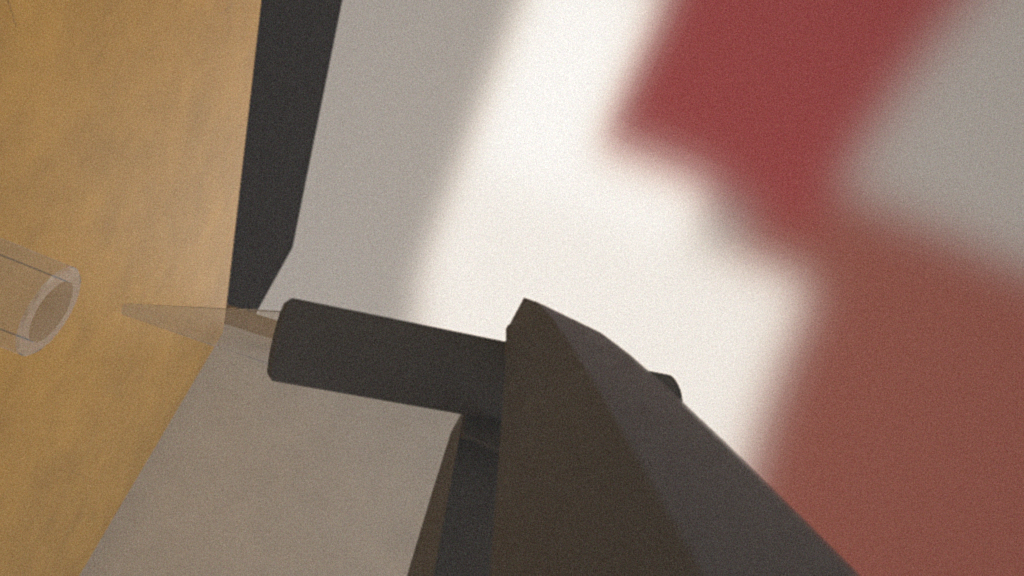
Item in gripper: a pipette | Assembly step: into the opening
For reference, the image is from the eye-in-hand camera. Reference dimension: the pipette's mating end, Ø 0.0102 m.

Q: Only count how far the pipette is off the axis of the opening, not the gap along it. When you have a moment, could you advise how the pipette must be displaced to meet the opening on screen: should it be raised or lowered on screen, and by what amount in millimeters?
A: Lowered, 4.8 mm
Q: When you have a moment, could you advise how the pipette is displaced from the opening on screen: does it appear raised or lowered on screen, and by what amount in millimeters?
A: Raised, 4.8 mm
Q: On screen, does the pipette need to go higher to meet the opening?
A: No
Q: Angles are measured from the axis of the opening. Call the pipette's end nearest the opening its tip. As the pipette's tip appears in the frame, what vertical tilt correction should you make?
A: Tip tilted up
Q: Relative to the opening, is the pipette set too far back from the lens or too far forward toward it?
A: Too far back from the lens, 1.7 mm.
